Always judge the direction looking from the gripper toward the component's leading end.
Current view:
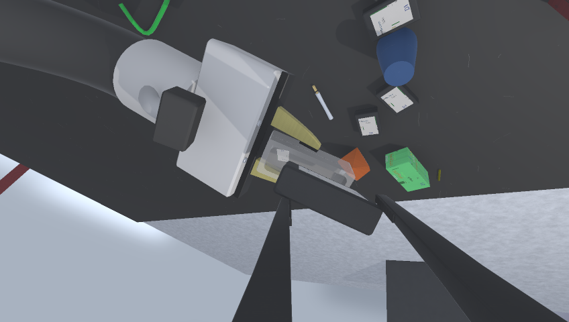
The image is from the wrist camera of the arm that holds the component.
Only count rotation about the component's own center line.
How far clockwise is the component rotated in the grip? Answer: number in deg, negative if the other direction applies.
26
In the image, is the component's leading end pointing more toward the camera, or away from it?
Away
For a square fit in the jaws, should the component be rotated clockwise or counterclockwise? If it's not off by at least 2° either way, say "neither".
Counterclockwise
